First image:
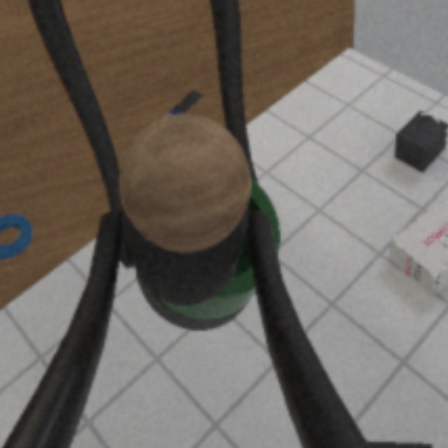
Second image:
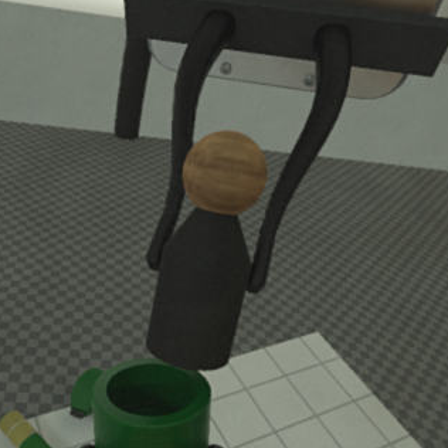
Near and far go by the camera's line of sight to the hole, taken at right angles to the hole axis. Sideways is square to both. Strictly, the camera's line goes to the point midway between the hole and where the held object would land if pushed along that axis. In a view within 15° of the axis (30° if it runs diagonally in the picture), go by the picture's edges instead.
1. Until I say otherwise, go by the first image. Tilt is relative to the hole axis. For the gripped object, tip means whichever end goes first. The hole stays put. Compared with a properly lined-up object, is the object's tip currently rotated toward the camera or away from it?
The tip is rotated 11° away from the camera.
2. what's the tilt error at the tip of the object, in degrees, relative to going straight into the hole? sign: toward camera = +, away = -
-11°
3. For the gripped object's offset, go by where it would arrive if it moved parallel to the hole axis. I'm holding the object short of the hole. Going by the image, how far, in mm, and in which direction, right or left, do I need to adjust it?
4 mm, right
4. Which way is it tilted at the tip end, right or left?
right
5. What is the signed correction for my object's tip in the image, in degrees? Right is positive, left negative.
-4°
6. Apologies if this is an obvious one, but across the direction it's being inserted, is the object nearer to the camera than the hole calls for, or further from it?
nearer
